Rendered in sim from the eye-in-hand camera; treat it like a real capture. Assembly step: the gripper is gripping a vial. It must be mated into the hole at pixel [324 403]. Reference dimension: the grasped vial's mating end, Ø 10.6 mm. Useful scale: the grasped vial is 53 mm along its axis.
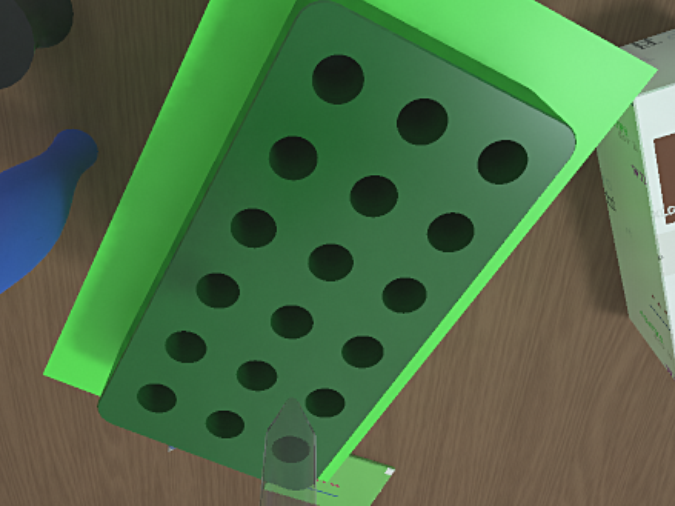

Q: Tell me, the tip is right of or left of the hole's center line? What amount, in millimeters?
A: 8.4 mm left
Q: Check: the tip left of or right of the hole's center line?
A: left
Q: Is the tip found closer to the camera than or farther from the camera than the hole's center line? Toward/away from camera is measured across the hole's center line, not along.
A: closer
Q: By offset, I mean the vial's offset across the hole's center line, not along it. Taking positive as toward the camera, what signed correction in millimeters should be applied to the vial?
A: -34.4 mm
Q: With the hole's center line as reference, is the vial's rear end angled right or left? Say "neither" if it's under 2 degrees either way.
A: neither
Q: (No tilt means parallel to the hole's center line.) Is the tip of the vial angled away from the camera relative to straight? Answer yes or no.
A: yes
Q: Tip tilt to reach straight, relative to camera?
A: 3° toward the camera.
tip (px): (292, 402)
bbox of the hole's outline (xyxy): [304, 388, 345, 417]
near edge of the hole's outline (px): (325, 388)
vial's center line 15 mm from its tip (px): (289, 460)
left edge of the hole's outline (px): (304, 403)
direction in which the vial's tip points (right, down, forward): [0.04, -0.36, 0.93]
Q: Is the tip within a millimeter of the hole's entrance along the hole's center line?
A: no
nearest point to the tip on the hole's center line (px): (327, 504)
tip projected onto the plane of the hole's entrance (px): (295, 310)
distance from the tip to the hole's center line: 35.4 mm
